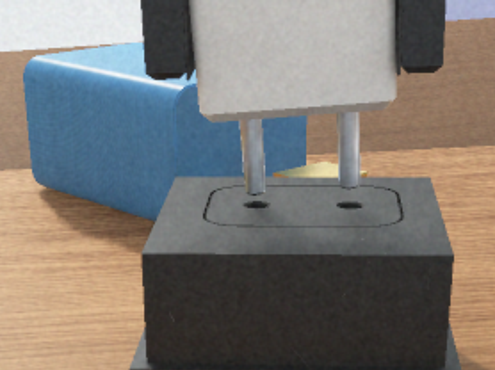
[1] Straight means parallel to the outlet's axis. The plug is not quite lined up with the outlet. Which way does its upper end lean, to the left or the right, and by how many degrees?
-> To the left, 4°
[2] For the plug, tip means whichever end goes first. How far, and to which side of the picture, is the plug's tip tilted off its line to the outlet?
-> 4° to the right
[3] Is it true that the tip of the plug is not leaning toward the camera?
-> Yes
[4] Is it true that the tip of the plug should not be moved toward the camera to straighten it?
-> No
